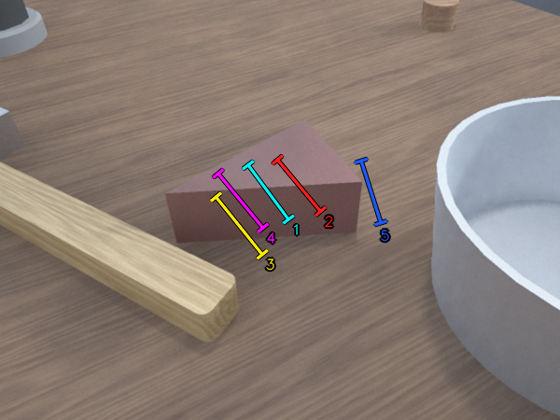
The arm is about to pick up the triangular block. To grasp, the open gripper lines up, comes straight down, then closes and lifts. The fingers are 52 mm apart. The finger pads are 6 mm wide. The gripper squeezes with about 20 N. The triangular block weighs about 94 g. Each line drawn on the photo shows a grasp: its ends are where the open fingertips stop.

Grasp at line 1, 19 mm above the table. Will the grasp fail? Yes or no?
No
